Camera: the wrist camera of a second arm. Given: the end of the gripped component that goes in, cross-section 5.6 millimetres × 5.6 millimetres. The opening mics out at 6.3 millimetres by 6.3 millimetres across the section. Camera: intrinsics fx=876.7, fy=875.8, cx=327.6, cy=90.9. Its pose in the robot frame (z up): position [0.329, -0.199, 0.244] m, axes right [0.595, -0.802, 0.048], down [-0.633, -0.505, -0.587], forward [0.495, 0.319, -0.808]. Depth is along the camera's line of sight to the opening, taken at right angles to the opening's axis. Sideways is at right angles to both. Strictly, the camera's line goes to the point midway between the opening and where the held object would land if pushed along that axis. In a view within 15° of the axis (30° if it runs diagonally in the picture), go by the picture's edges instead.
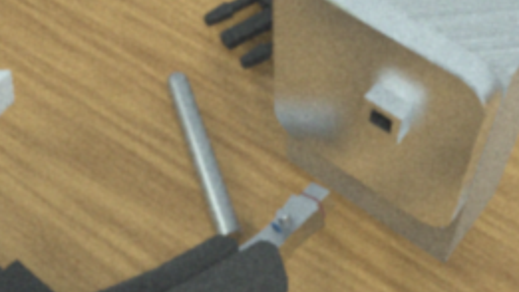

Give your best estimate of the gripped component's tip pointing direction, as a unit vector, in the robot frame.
[1.00, -0.06, 0.01]

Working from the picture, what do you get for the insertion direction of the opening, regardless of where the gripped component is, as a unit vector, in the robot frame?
[1.00, 0.00, 0.00]

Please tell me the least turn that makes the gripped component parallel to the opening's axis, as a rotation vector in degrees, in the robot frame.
[0, 0, 3]

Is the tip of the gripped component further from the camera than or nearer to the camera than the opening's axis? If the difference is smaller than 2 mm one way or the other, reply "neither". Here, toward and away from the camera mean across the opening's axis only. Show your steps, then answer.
Tip at (323, 194), opening at (380, 121)
Gap along the axis ≈ 24.8 mm
Pushed straight in, it lands at (385, 122)
Its miss has a component of 2.0 px nearer to the camera
Scale that way ≈ 2.13 px/mm
Offset = 2.0 / 2.13 = 0.9 mm
Answer: neither

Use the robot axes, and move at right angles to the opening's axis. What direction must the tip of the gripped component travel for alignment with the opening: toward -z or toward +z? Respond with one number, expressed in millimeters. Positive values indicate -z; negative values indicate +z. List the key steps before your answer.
Move to the right ≈ -1.2 mm, along [0.00, -0.96, -0.29]
Move further from the camera ≈ 0.9 mm, along [0.00, 0.29, -0.96]
z: -1.2 × -0.29 + 0.9 × -0.96 = -0.5 mm
Answer: 0.5
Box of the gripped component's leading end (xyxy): [311, 181, 336, 207]
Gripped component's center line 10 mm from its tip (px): (294, 224)
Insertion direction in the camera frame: [0.59, -0.63, 0.50]
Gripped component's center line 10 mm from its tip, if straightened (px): (296, 225)
